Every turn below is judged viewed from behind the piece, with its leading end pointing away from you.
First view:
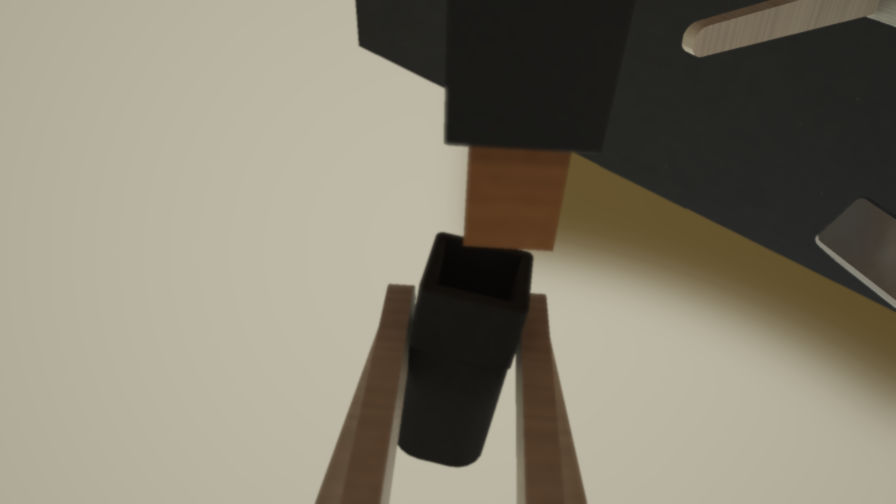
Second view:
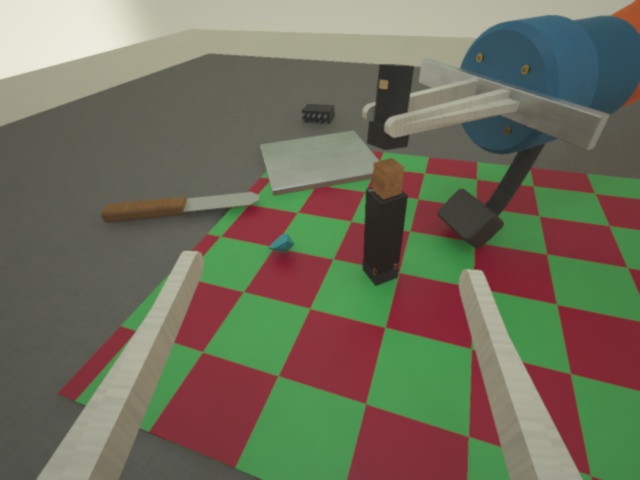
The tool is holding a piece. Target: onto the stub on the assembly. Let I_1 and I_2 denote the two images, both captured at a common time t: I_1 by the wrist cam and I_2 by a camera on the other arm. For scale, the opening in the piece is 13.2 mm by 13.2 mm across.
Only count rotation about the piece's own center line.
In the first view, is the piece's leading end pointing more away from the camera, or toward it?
Toward
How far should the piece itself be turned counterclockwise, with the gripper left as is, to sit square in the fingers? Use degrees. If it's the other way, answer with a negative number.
-6
